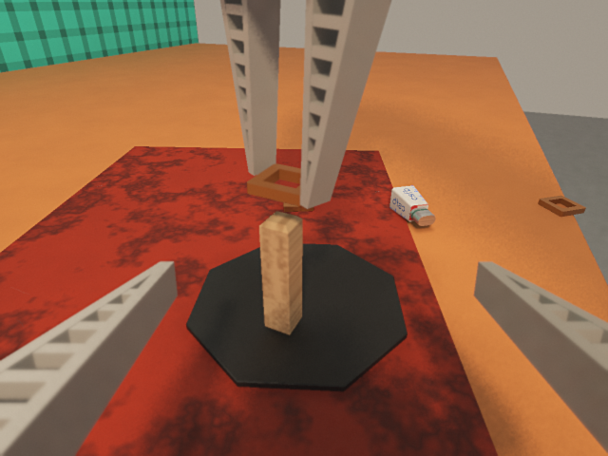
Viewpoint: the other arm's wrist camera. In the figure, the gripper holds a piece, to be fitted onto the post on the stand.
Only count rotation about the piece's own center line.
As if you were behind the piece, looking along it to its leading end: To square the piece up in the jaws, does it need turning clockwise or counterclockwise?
clockwise

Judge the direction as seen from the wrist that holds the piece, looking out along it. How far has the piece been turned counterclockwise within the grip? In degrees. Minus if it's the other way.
27

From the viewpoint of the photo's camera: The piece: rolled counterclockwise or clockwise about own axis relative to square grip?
counterclockwise
